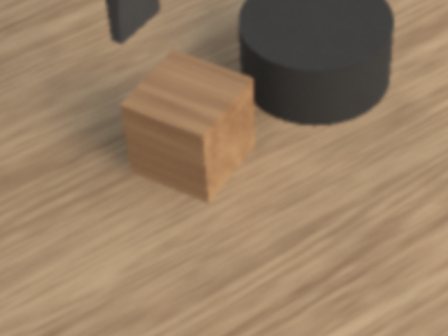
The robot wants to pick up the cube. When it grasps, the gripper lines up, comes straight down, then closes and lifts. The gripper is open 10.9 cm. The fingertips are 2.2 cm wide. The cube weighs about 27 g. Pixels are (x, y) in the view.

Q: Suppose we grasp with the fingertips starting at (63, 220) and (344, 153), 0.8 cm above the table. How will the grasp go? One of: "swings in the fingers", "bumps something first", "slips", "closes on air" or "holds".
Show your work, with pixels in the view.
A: Way in: clear.
The fingers overlap it by 2.8 cm from their tips.
They meet a corner or a slope.
That's too steep for friction to hold.
Answer: slips
